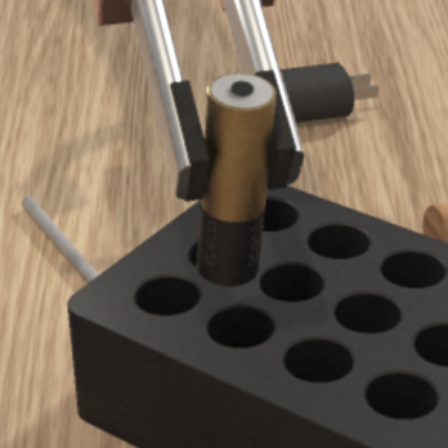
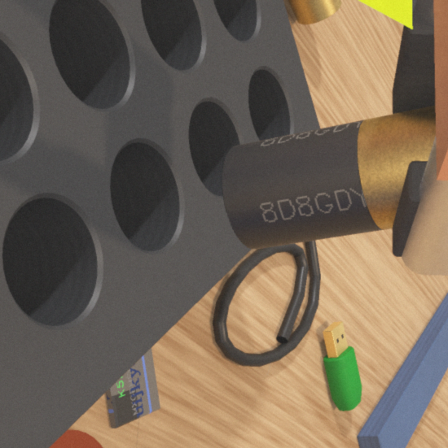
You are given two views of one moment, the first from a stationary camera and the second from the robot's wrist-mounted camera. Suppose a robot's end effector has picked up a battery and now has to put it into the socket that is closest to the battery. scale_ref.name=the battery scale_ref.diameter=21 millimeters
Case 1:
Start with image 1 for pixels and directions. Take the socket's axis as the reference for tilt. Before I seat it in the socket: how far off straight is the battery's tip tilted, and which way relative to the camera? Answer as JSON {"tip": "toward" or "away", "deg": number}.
{"tip": "away", "deg": 4}
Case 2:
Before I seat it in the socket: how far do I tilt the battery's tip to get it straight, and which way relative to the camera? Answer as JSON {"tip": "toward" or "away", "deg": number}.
{"tip": "toward", "deg": 4}
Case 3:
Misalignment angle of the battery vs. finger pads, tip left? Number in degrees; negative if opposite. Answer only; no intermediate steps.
+3
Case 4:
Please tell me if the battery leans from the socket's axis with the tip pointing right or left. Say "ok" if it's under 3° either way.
Left
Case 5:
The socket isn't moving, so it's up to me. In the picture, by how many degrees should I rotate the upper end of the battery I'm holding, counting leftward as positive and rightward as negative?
4°
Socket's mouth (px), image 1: (240, 325)
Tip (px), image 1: (227, 267)
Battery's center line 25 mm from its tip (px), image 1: (232, 208)
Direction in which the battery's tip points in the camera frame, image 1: [-0.06, 0.76, 0.65]
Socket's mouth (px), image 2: (149, 196)
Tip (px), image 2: (245, 197)
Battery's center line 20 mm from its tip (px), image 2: (339, 181)
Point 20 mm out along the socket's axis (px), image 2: (228, 183)
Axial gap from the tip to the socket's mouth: 25.0 mm
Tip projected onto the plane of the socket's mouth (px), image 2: (145, 213)
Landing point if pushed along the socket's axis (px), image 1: (228, 326)
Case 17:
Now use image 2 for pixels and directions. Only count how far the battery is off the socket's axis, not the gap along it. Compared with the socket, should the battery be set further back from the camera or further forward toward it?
Further back
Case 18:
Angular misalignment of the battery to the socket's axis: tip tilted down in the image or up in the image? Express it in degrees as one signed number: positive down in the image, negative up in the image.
+1
